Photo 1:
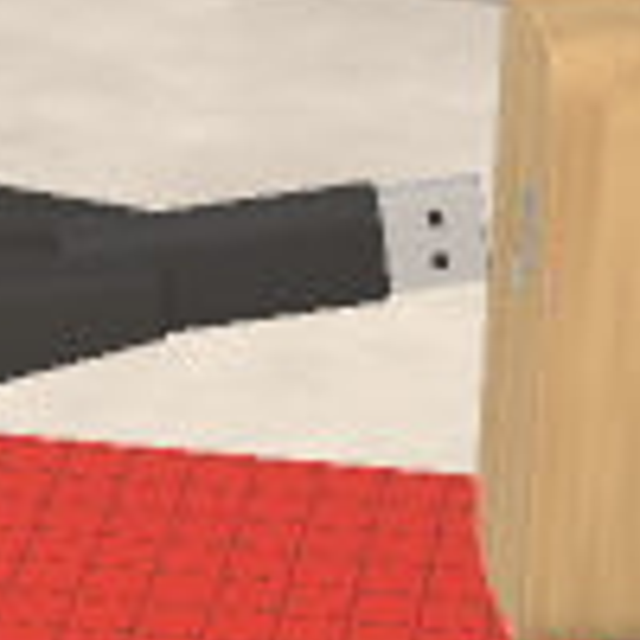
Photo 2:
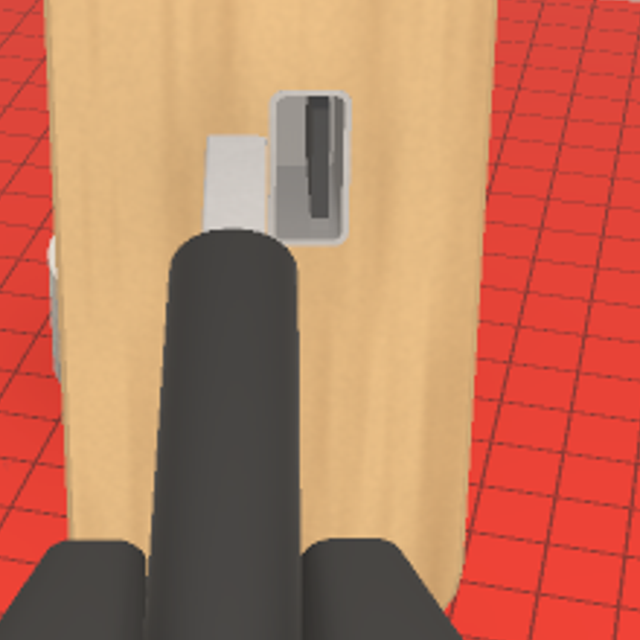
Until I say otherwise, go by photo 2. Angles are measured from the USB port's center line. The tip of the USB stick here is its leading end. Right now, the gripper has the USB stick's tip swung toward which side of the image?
Right

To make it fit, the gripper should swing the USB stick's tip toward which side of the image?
Left

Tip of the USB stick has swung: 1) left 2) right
2

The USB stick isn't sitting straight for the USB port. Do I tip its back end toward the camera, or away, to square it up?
Toward

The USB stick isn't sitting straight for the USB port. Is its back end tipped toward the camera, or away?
Away

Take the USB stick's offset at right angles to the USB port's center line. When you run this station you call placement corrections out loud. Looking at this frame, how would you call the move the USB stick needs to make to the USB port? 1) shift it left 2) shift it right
2

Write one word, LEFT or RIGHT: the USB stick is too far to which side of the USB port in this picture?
LEFT

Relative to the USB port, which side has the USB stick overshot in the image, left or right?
Left
